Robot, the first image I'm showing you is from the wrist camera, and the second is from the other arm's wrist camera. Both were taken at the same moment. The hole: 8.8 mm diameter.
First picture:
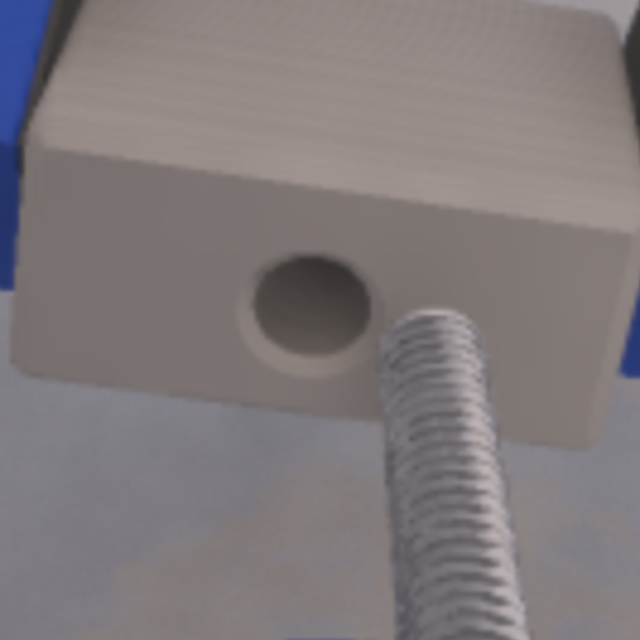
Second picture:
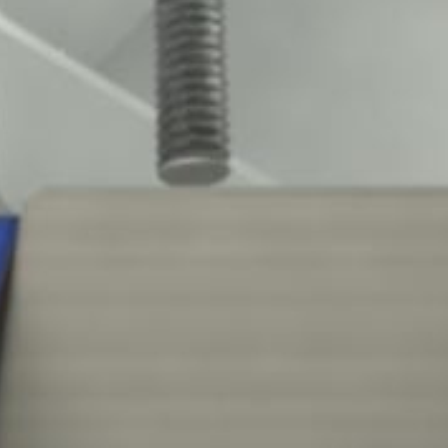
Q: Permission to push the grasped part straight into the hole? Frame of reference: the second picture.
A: No. Swing the grasped part's rear end 4° right, pivoting on its leading end. Move the grasped part 8.9 mm right and 1.0 mm away from the camera. Then slide it straight in.
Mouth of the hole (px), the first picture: x=311, y=315
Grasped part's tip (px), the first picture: x=431, y=350
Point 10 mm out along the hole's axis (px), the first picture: x=301, y=394
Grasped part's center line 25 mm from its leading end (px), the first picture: x=457, y=579
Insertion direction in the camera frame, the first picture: [-0.03, -0.44, 0.90]
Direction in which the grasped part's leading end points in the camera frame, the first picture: [-0.10, -0.43, 0.90]
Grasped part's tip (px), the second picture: x=194, y=176
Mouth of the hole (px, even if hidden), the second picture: x=279, y=222
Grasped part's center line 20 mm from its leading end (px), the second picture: x=189, y=5
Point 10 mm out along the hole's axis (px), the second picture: x=279, y=130
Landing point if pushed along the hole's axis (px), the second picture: x=192, y=218
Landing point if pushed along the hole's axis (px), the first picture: x=432, y=317
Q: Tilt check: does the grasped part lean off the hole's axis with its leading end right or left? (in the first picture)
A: Left
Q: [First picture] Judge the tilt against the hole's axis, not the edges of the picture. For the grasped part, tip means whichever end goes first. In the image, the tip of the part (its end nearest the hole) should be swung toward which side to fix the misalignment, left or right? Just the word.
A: right
